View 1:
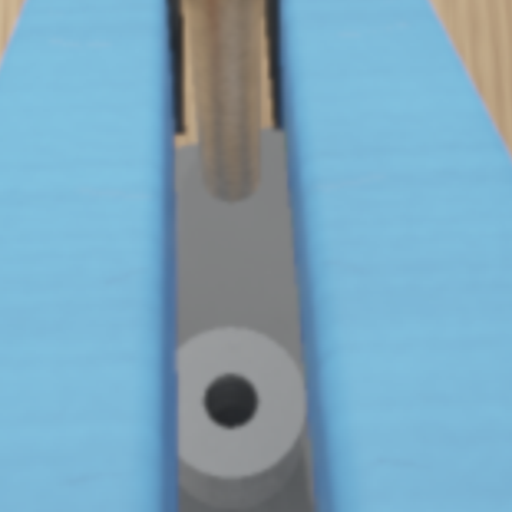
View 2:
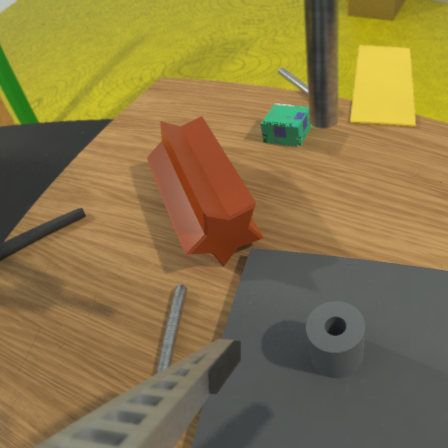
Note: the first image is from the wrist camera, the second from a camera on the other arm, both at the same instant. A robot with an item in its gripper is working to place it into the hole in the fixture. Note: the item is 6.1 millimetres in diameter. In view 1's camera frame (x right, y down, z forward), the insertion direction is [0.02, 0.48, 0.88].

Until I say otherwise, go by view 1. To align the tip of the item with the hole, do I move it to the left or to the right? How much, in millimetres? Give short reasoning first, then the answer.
Bottom at (231, 176), hole at (231, 400)
Gap along the axis ≈ 88.5 mm
Pushed straight in, it lands at (236, 400)
Its miss has a component of 5.3 px to the right
Scale that way ≈ 6.84 px/mm
Offset = 5.3 / 6.84 = 0.8 mm
Answer: Left, 0.8 mm
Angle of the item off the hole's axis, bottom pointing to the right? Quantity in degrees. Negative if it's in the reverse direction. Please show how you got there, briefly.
Bottom at (231, 176)
30 mm back along its center line: (224, 39)
If it were straight, that would be at (228, 42)
The difference has a component of 3.4 px to the left
At about 12.02 px/mm, that's 3.4 / 12.02 = 0.3 mm
Its upper end leans asin(0.3 / 30) = 1° that way, so its bottom points to the right
Answer: 1
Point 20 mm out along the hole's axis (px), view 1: (229, 363)
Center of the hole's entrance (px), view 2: (335, 326)
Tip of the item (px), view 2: (324, 123)
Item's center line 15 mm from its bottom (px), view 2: (322, 62)
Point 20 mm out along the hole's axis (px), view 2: (333, 296)
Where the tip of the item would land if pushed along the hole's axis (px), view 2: (334, 327)
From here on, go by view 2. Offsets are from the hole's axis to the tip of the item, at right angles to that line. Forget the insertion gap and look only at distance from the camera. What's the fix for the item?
Move it away from the camera.
